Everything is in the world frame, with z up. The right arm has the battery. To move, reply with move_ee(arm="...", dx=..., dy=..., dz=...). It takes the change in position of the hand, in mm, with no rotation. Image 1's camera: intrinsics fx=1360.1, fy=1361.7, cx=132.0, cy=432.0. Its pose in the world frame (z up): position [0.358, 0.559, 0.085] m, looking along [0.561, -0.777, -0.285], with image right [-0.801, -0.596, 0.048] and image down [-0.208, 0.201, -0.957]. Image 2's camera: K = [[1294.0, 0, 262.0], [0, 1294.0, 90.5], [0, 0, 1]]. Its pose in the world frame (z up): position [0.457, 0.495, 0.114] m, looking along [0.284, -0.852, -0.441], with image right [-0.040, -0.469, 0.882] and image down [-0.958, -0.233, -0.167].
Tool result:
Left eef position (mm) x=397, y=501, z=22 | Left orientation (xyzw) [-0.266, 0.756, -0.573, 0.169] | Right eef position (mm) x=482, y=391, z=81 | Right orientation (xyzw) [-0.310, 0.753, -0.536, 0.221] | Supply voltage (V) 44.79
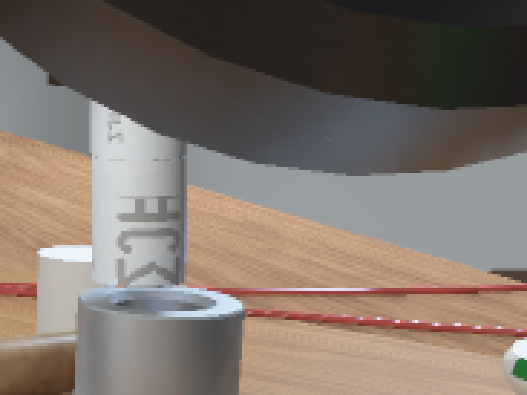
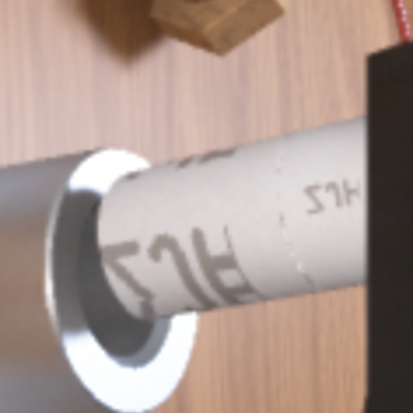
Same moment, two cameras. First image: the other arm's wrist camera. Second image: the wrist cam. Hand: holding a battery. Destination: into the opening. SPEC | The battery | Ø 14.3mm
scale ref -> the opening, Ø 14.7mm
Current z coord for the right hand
81 mm
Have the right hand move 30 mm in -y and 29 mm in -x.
move_ee(arm="right", dx=-29, dy=-30, dz=0)
